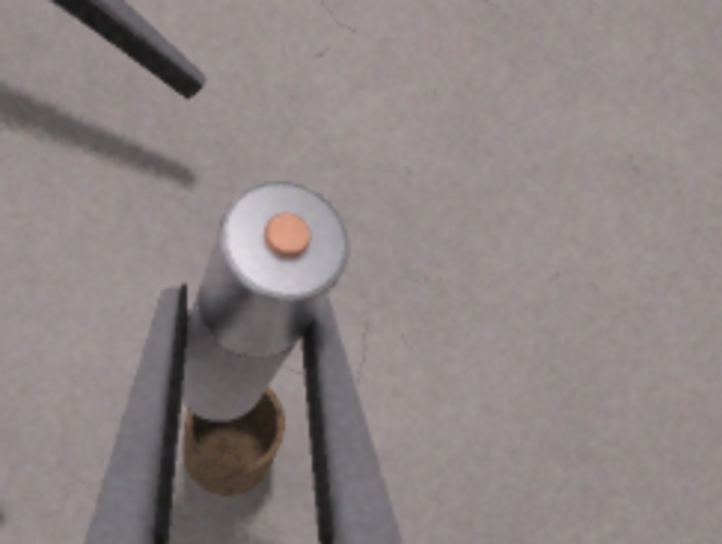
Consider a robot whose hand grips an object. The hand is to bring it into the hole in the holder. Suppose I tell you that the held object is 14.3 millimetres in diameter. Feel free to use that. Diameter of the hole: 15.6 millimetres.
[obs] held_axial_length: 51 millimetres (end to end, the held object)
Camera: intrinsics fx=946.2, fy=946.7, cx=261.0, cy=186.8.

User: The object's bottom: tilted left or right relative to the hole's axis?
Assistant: Left

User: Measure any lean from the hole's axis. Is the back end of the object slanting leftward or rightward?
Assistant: It slants rightward.

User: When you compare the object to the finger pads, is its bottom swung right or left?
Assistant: Left
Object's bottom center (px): (218, 375)
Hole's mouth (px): (235, 422)
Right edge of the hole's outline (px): (278, 423)
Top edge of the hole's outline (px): (235, 379)
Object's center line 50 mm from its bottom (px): (286, 237)
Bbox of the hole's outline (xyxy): [191, 379, 278, 466]
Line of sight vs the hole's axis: 15°
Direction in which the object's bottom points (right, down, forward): [-0.18, 0.47, 0.87]
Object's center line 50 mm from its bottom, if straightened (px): (245, 234)
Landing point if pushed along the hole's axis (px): (209, 422)
